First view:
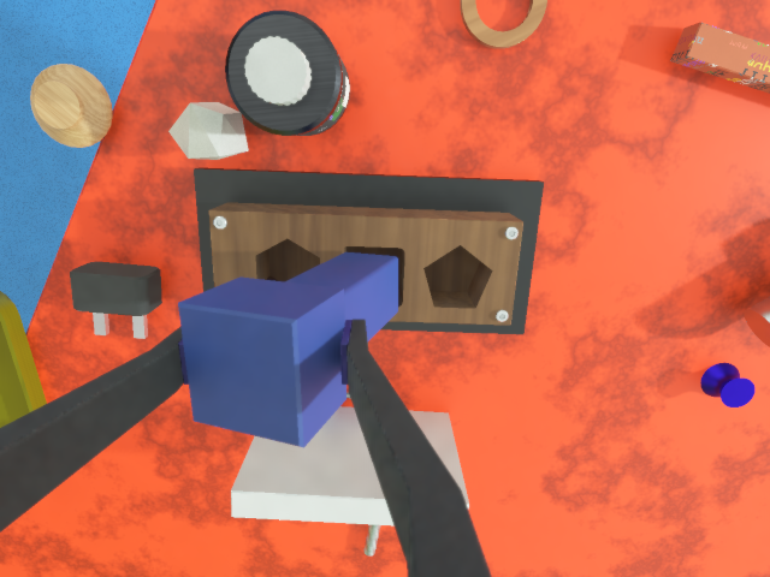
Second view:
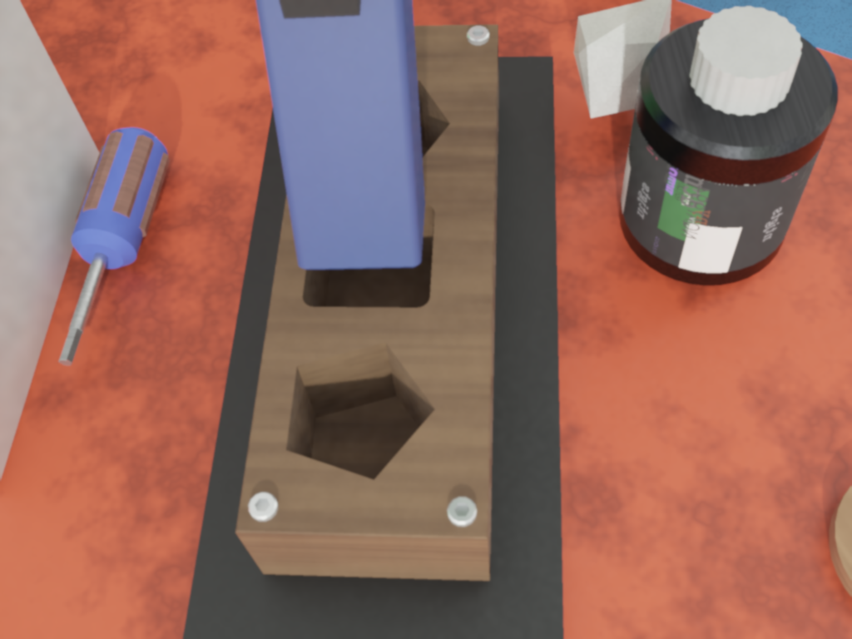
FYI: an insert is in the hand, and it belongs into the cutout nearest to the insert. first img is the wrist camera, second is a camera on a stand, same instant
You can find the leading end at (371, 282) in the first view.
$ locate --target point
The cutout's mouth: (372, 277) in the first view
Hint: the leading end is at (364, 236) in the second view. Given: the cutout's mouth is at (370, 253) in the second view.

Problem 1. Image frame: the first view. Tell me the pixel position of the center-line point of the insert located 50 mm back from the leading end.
(323, 316)
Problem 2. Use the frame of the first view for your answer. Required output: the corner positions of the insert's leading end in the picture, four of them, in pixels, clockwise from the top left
(345, 253), (396, 258), (396, 311), (347, 304)
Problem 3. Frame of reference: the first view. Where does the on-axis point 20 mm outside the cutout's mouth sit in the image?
(371, 289)
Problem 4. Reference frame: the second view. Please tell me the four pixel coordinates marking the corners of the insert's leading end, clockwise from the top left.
(316, 208), (420, 205), (416, 267), (303, 269)
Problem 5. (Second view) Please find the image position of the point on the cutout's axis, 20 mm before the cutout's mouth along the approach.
(360, 204)
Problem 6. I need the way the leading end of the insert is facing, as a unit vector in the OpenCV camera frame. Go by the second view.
[0.05, 0.78, 0.62]
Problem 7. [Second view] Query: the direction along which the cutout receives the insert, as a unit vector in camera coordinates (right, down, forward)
[0.07, 0.51, 0.86]
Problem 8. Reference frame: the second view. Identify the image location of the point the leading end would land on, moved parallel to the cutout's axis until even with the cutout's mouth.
(367, 251)
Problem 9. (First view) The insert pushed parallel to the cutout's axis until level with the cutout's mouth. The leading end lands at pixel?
(371, 278)
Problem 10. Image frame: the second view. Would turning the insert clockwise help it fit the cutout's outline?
Yes.
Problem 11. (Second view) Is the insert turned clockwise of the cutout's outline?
No.
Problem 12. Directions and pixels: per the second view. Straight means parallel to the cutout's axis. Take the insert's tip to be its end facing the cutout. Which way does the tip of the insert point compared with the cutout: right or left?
Left
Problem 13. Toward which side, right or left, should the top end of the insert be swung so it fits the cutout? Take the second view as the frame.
left
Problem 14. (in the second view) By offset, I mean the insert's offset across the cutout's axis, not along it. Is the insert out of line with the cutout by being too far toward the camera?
No
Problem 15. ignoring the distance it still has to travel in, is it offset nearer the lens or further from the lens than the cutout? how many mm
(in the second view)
further from the lens, 0.8 mm
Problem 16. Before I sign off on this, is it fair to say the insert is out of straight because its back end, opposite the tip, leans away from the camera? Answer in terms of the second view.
Yes
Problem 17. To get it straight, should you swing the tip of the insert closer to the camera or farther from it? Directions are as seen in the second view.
farther
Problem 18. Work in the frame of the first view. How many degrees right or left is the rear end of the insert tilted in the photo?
20.2° left.
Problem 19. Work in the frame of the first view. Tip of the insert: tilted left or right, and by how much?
Right by 20.2°
